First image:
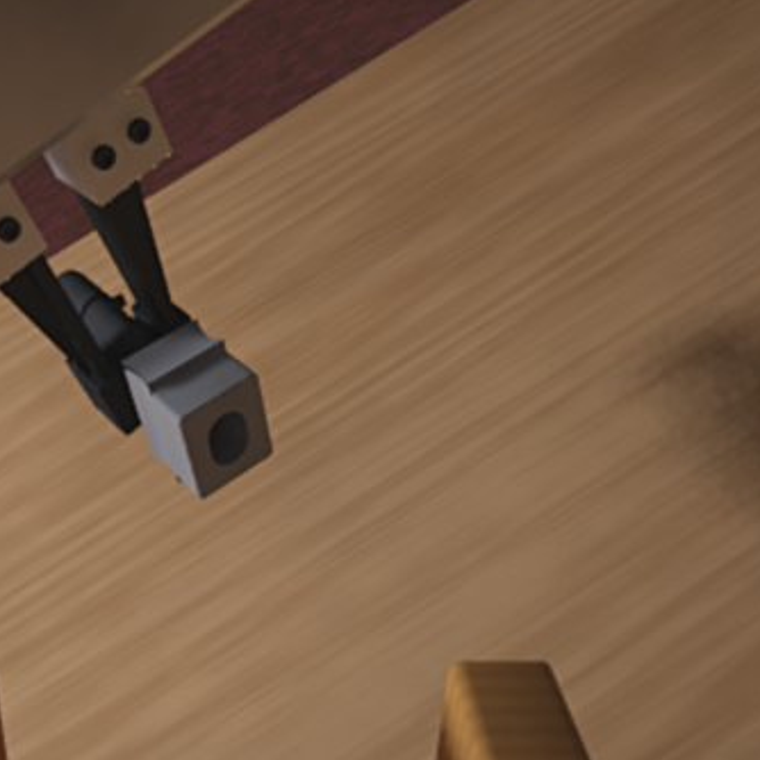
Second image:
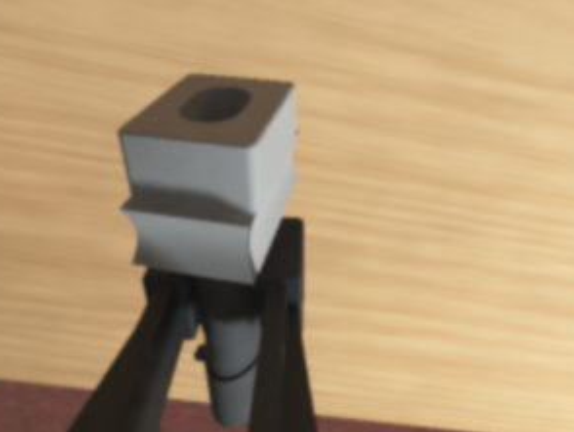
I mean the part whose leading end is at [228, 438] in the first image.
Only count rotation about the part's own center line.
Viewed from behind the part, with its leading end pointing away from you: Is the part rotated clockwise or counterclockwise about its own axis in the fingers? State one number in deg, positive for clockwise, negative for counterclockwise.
-11
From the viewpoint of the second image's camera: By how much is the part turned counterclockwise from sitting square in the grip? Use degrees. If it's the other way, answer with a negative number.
-11
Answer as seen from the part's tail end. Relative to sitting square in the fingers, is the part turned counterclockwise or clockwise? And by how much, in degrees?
counterclockwise, 11 degrees
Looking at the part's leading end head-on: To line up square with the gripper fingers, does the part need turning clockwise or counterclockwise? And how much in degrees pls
counterclockwise, 11 degrees
